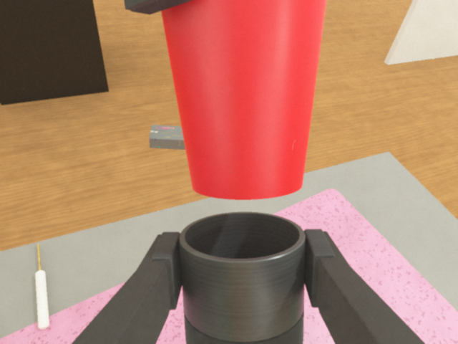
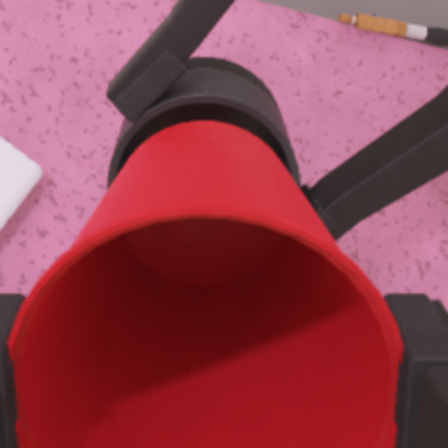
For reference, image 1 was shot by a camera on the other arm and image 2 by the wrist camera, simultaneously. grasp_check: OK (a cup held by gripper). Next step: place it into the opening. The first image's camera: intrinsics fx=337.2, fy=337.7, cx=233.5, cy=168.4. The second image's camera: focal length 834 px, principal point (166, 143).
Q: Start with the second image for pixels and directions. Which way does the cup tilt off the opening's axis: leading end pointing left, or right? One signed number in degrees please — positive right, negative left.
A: 0
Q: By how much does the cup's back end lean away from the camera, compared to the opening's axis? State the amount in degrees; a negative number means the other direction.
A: 1
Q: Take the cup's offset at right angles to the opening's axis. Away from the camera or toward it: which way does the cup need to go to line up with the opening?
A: away
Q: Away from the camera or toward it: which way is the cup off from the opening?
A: toward
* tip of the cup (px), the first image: (247, 184)
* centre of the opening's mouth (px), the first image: (241, 232)
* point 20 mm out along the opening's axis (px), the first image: (240, 189)
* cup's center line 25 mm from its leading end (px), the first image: (245, 126)
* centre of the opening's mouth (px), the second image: (203, 188)
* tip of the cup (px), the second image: (203, 206)
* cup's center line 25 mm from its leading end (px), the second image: (203, 247)
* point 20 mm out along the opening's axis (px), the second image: (203, 215)
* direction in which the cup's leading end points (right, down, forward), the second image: [0.04, -0.31, 0.95]
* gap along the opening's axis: 23.1 mm
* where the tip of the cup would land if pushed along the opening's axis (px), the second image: (203, 176)
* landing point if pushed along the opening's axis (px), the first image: (247, 234)
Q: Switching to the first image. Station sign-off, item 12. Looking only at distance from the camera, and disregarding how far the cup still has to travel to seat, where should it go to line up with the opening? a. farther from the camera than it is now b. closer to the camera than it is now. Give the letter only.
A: a
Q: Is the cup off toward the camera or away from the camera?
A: toward the camera
